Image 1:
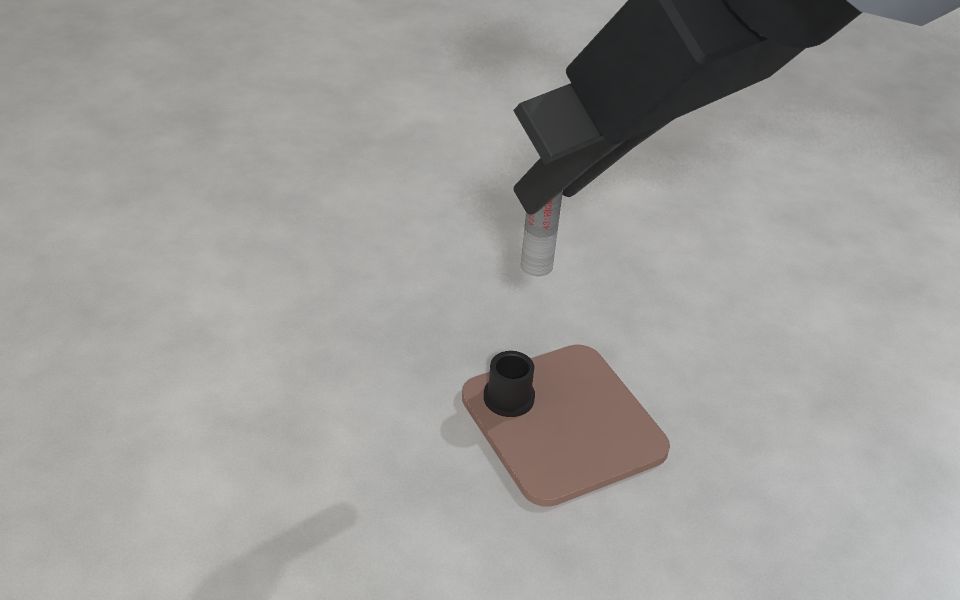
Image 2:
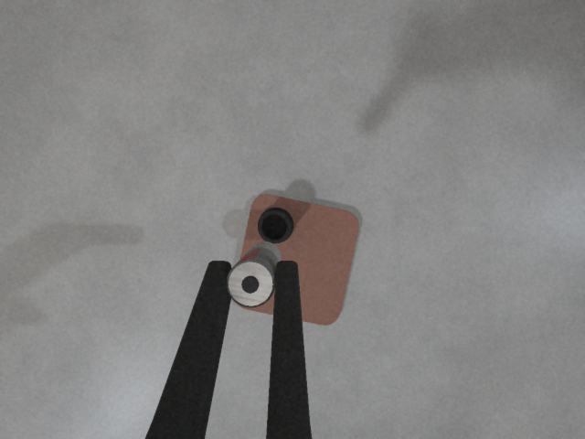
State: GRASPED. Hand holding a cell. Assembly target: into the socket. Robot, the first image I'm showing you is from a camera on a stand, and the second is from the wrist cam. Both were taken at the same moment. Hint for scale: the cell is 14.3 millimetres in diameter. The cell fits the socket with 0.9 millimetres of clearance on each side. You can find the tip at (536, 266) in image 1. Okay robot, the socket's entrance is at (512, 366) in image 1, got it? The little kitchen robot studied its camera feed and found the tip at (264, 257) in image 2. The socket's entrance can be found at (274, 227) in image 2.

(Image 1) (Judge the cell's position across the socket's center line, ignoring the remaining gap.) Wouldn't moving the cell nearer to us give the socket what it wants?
No
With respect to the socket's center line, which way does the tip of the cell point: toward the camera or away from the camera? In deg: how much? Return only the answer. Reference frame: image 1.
0°
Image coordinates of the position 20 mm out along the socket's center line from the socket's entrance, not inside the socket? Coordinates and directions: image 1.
(515, 336)
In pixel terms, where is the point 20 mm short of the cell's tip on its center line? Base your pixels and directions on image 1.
(540, 230)
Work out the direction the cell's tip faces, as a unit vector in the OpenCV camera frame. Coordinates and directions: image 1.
[-0.05, 0.75, 0.66]
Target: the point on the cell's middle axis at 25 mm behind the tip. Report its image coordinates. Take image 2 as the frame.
(259, 268)
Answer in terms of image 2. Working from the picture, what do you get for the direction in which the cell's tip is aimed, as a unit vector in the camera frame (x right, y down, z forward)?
[0.00, -0.04, 1.00]
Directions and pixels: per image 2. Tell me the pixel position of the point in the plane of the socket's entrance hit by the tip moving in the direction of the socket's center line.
(273, 240)
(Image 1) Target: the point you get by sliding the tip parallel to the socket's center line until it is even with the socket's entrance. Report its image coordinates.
(523, 377)
